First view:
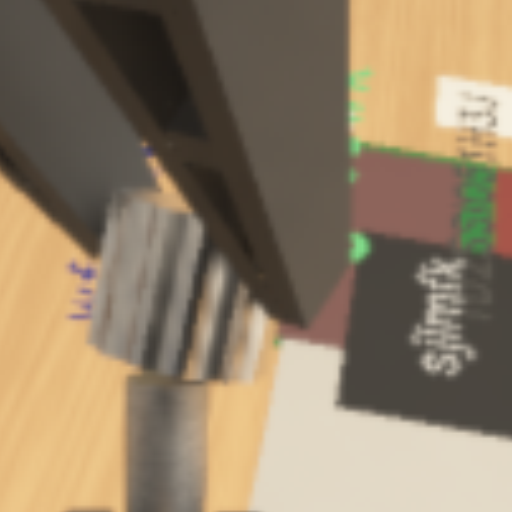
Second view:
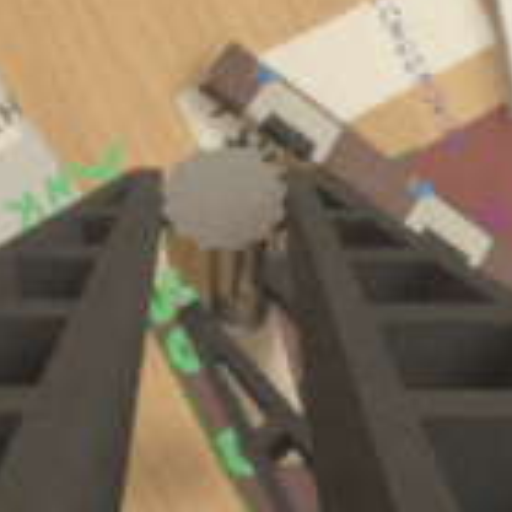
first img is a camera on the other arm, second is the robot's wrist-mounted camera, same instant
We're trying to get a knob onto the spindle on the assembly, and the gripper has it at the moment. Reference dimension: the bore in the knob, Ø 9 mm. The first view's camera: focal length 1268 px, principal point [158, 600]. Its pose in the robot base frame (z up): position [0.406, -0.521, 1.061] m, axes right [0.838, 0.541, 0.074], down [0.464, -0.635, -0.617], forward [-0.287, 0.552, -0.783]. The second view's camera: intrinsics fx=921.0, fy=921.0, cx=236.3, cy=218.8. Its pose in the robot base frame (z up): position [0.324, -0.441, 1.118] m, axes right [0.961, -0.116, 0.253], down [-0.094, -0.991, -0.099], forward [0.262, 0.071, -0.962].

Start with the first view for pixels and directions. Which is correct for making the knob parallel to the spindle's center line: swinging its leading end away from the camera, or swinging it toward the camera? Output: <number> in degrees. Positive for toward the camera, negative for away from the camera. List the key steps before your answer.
If it were straight, the knob would be seen about 80° from end-on
It's seen about 79° from end-on
Its back end leans 80 - 79 = 1° toward the camera, so its leading end points away from the camera
Answer: 1

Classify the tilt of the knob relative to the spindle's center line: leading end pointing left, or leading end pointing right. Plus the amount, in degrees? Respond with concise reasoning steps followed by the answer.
Leading end at [176, 357]
10 mm back along its center line: [196, 256]
If it were straight, that would be at [178, 254]
The difference has a component of 17.9 px right
At about 10.29 px/mm, that's 17.9 / 10.29 = 1.7 mm
Its back end leans asin(1.7 / 10) = 10° that way, so its leading end points left
Answer: left, 10 degrees

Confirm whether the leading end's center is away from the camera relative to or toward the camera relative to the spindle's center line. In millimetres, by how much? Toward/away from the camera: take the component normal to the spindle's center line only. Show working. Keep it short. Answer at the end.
The first view: leading end at [176, 357], spindle at [167, 378]
The second view: leading end at [223, 247], spindle at [215, 251]
Let g be the gap along the axis, d the offset away from the first view's camera, and s the offset to the right in the first view
s ≈ 0.9 mm
In the first view it looks 2.1 mm out along the axis: 0.98 g + 0.19 d = 2.1
In the second view it looks 0.1 mm out along the axis: 0.45 g + 0.84 d + 0.31 s = 0.1
Solving: g = 2.4 mm, d = -1.5 mm
Answer: toward, 1.5 mm
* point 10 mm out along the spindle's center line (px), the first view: [169, 277]
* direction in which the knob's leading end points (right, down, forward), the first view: [-0.19, 0.91, 0.38]
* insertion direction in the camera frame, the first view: [-0.02, 0.93, 0.36]
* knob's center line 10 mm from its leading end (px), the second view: [223, 213]
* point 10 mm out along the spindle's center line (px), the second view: [205, 223]
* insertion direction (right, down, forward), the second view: [0.13, 0.45, 0.88]
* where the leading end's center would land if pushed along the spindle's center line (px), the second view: [225, 254]
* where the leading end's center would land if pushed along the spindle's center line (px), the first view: [176, 381]
